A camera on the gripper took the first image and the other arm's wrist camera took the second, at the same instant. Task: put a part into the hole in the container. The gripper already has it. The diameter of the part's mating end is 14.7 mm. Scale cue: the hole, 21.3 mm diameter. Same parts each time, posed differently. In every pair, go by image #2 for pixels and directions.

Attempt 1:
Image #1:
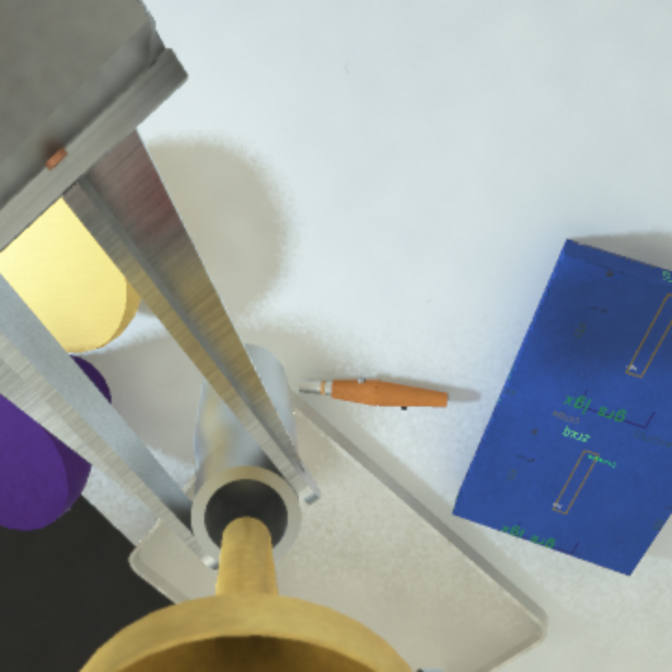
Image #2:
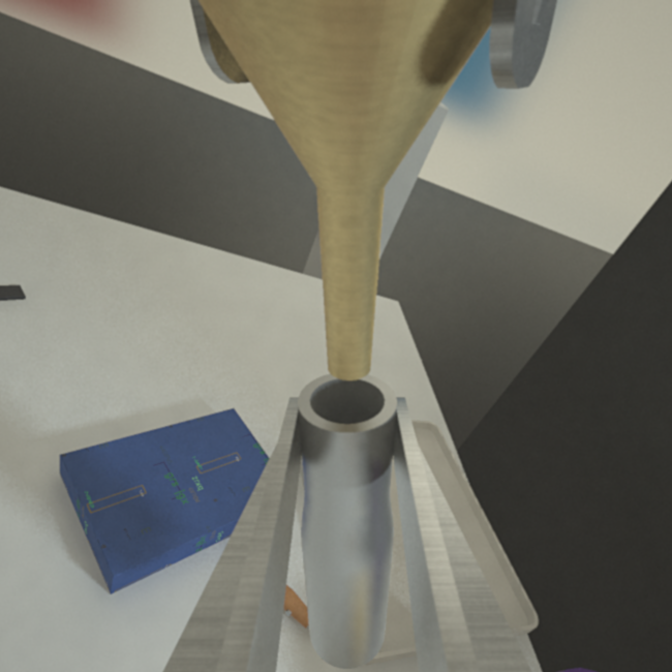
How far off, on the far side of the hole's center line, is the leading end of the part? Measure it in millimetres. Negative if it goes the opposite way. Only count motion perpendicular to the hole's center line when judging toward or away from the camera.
1
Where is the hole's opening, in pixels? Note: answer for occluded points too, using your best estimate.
[347, 399]
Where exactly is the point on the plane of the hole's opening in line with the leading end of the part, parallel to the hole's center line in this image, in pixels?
[349, 397]

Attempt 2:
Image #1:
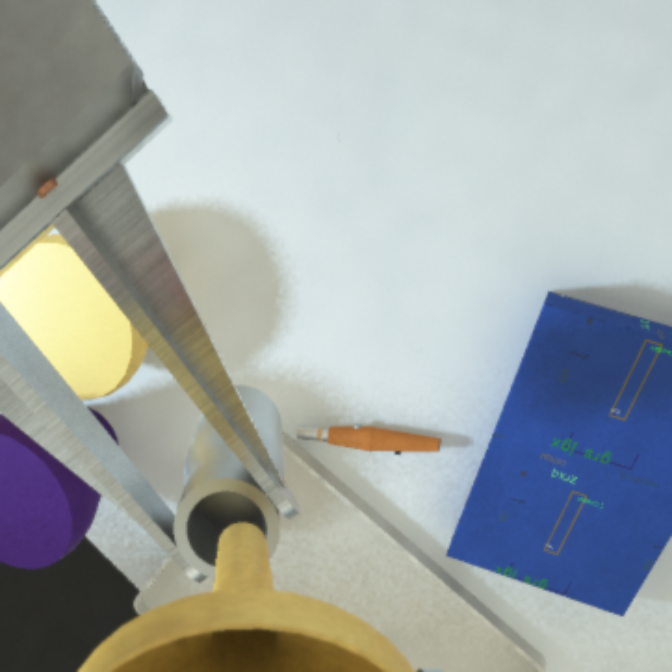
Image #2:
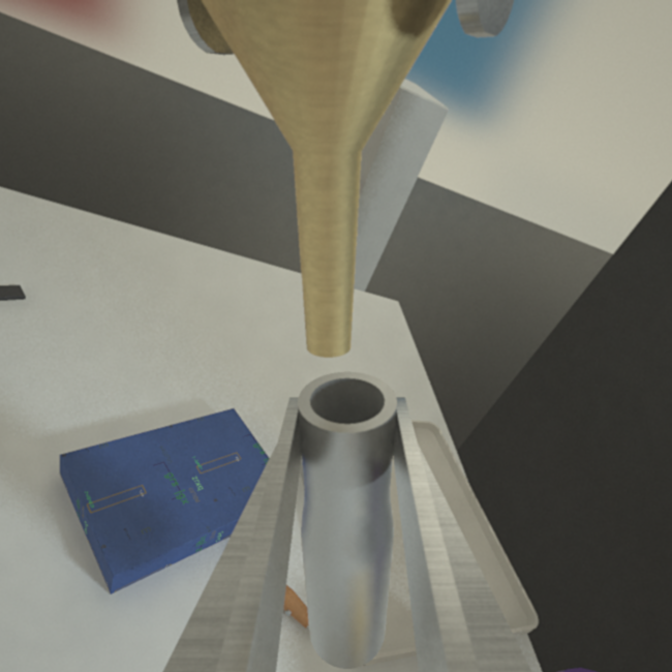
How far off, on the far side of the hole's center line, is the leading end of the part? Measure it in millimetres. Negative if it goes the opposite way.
1
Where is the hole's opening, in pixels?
[347, 399]
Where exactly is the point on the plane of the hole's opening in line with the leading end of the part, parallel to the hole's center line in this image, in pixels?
[330, 397]

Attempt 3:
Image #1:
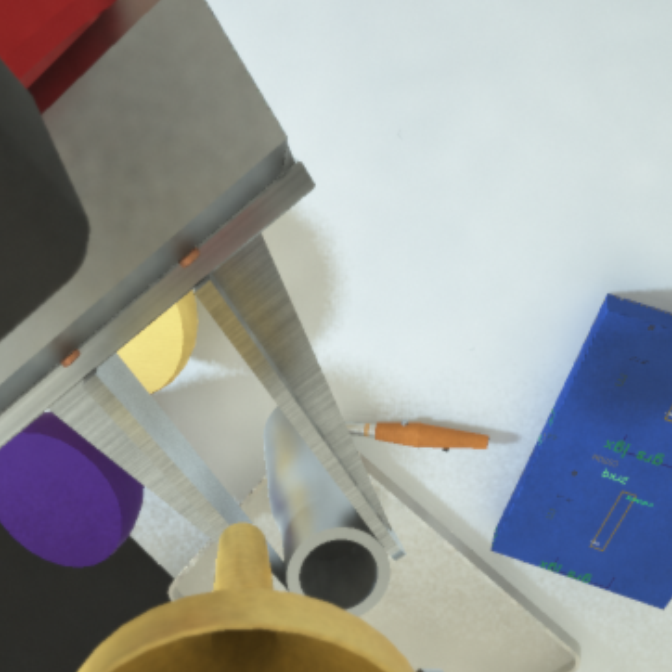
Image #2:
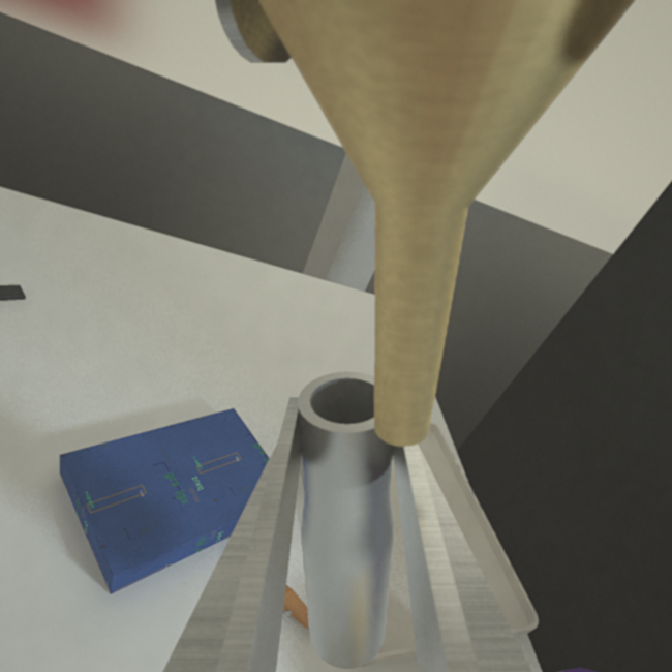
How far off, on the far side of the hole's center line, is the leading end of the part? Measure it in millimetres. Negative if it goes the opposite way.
-27
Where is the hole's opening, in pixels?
[347, 399]
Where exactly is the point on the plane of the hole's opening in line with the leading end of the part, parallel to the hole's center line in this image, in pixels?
[397, 472]

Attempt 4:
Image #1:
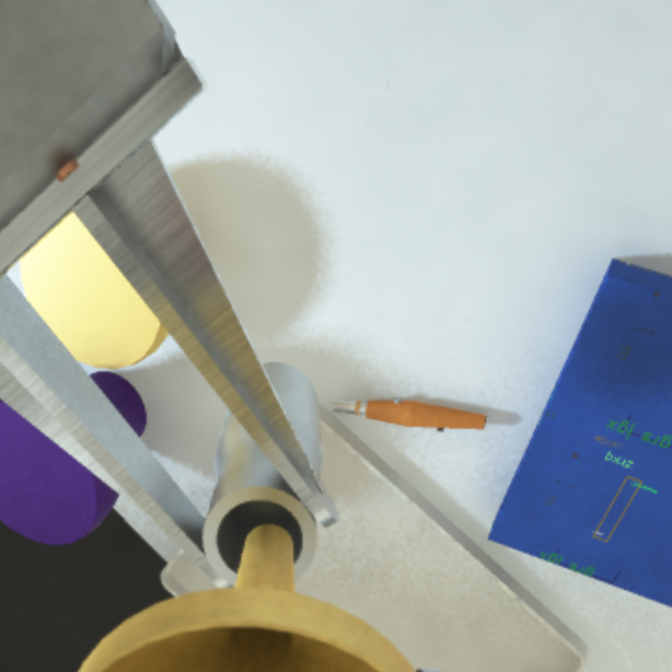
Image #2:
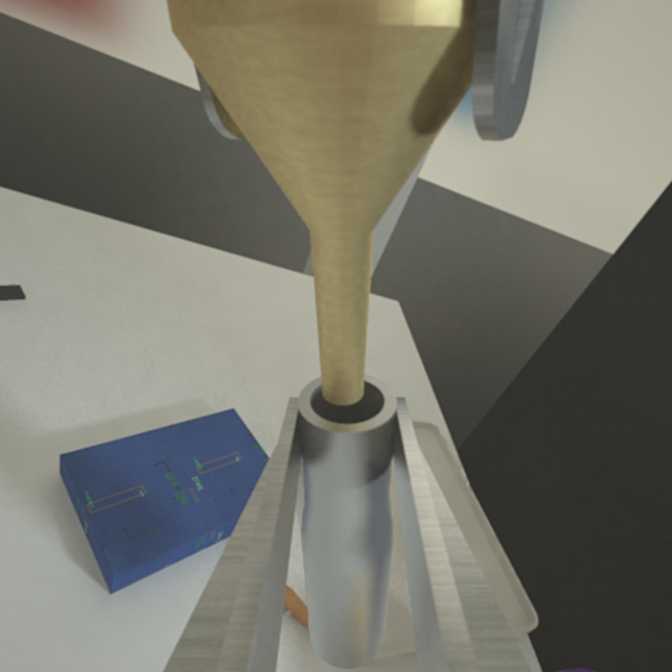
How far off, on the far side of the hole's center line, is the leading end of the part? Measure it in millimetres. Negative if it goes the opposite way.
2
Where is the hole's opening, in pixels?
[347, 399]
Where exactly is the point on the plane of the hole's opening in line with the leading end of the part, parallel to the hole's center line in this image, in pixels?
[342, 394]
